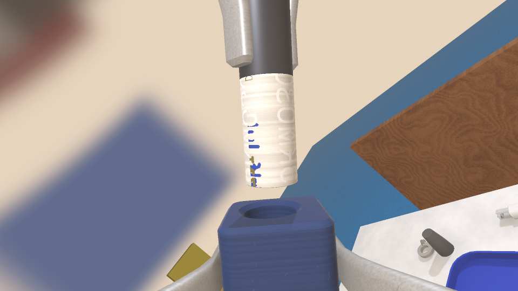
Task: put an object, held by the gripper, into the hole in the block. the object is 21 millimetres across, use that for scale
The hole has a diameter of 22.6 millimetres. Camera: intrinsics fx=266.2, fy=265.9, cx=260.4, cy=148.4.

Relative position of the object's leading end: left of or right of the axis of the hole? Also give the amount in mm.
Right, 1.7 mm
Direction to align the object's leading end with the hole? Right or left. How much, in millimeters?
Left, 1.7 mm
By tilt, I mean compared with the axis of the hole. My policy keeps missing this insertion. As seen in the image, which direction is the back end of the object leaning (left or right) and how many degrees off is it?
Right, 2 degrees
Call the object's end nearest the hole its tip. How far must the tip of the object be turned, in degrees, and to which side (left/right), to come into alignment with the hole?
2 degrees, right
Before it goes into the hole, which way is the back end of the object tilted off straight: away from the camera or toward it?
The back end is tilted 2° toward the camera.
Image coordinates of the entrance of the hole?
(269, 208)
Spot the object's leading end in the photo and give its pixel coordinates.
(271, 182)
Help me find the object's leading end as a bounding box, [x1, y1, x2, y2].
[246, 177, 297, 188]
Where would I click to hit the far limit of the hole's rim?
(269, 201)
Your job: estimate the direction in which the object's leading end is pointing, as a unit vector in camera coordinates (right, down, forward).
[0.06, 0.99, 0.09]
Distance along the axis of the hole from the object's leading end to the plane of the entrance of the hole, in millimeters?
11.2 mm
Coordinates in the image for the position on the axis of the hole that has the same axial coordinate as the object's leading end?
(267, 181)
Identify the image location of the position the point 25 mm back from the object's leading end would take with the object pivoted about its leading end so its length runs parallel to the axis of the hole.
(266, 120)
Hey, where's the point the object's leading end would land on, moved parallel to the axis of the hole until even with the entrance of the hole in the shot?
(274, 209)
